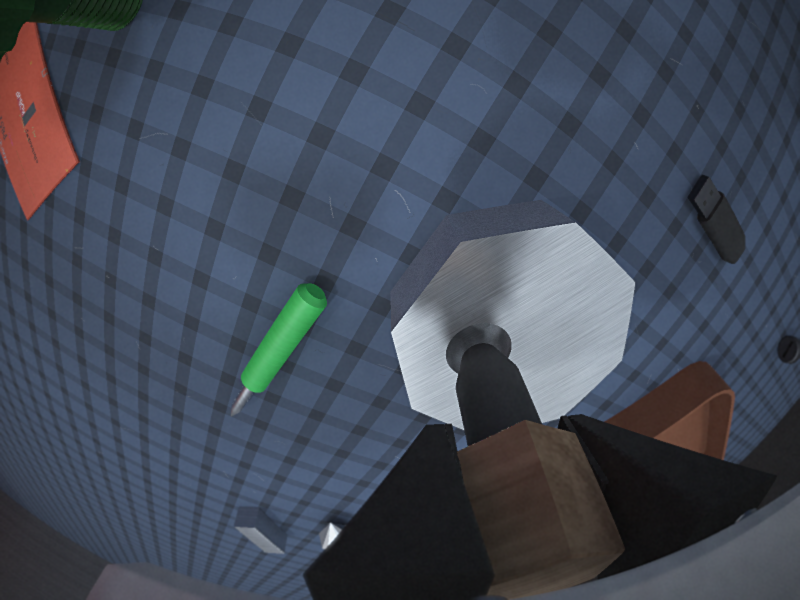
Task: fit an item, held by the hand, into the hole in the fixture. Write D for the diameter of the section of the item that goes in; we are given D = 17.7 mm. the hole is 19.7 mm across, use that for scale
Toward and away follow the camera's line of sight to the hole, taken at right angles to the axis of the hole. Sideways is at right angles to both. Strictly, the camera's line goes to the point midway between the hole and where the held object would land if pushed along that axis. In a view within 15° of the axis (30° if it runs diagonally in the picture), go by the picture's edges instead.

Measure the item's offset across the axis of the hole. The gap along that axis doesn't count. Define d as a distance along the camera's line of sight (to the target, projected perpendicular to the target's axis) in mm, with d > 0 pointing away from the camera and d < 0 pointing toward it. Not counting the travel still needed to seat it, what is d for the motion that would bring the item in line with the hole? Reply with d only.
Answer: -0.9
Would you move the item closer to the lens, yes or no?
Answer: Yes
